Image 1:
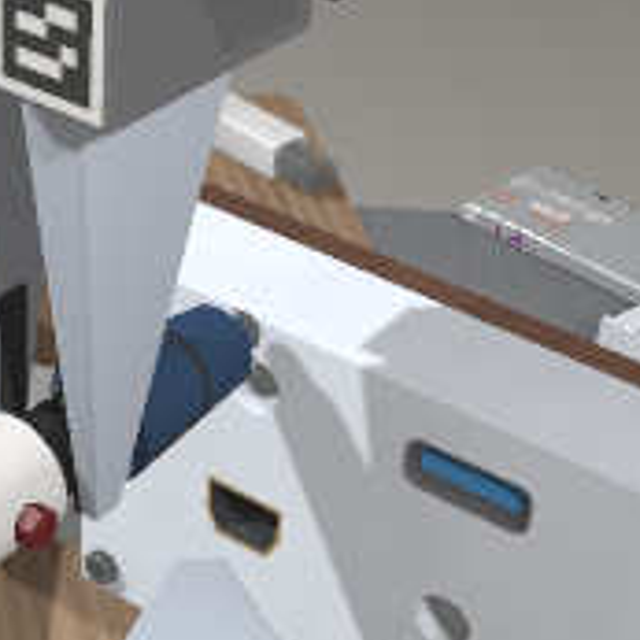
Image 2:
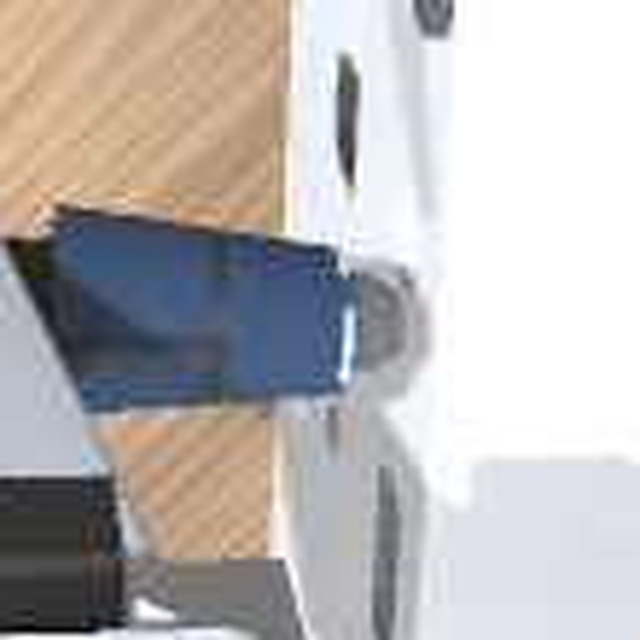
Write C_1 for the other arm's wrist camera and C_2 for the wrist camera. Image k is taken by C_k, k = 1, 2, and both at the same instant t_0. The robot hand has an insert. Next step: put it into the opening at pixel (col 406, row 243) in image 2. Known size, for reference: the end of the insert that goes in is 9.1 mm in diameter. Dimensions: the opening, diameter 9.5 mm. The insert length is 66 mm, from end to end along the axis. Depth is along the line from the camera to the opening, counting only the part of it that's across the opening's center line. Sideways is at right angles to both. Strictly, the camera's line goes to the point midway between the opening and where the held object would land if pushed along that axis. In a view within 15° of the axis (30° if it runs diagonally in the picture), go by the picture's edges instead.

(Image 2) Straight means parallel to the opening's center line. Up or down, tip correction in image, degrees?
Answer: Up 3.9°

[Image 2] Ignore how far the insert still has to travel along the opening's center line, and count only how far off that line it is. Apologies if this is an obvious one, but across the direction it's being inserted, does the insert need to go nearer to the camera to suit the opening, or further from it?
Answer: further

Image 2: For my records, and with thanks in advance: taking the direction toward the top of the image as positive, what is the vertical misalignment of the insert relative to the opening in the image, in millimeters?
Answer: -7 mm
